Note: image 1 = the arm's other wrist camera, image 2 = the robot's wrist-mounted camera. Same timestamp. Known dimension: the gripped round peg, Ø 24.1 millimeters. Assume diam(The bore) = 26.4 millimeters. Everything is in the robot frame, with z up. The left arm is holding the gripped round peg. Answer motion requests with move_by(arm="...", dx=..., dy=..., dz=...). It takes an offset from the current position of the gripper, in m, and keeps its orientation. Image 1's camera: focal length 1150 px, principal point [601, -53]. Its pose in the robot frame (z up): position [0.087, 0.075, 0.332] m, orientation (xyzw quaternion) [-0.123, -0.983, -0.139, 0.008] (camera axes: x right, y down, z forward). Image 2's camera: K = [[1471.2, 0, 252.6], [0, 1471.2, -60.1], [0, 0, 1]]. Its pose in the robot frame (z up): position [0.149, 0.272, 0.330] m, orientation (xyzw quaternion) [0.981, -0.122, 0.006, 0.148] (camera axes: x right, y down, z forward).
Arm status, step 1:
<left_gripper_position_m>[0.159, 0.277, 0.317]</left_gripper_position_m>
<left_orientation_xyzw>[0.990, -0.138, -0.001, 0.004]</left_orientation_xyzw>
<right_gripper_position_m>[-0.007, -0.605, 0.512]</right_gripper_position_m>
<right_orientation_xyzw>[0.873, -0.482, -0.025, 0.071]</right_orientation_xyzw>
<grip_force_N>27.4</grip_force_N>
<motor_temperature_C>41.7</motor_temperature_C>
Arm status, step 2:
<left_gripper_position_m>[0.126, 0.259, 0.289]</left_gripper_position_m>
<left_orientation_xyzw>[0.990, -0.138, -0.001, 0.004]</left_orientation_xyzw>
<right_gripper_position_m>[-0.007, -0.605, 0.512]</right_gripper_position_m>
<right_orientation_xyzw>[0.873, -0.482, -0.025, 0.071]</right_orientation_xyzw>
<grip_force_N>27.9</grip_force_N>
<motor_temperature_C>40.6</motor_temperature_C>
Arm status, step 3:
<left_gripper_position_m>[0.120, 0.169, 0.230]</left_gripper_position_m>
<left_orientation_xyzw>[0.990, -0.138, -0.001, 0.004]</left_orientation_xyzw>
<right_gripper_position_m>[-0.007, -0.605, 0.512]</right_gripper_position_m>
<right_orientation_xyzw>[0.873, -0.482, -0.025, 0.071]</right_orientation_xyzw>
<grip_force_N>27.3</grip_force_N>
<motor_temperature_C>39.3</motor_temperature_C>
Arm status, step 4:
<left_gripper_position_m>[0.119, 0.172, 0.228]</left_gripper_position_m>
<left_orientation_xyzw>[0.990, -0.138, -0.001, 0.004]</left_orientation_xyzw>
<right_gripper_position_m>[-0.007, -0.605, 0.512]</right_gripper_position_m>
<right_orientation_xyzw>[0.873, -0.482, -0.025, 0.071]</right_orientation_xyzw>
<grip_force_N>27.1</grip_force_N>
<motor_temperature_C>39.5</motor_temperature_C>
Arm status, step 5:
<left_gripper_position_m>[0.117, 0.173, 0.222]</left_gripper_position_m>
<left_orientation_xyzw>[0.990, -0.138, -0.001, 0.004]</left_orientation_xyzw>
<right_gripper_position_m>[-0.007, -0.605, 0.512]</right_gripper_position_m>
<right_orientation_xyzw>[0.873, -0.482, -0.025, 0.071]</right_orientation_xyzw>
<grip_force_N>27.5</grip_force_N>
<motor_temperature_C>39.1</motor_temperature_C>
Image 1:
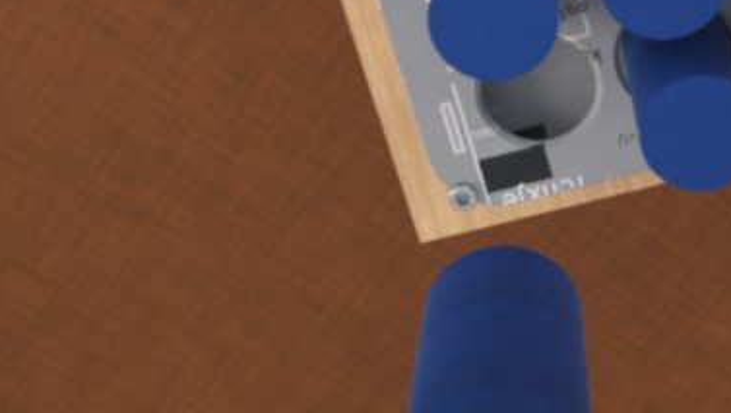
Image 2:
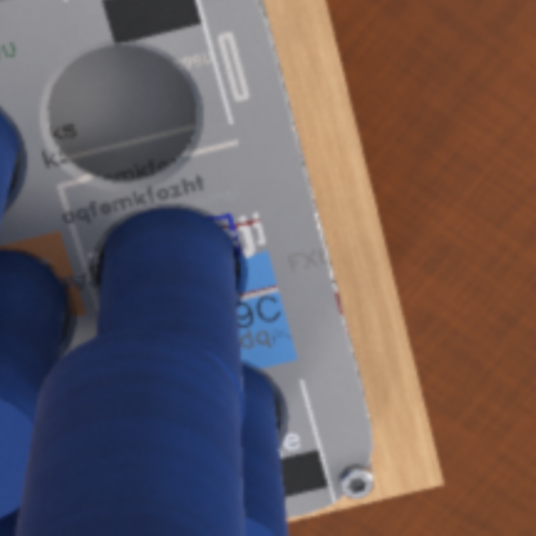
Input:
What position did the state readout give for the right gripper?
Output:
[-0.007, -0.605, 0.512]
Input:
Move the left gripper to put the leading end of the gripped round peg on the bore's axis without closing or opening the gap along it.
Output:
move_by(arm="left", dx=-0.005, dy=0.001, dz=0.000)
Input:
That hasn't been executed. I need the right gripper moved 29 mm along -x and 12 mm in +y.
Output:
move_by(arm="right", dx=-0.029, dy=0.012, dz=0.000)
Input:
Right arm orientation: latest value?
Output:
[0.873, -0.482, -0.025, 0.071]
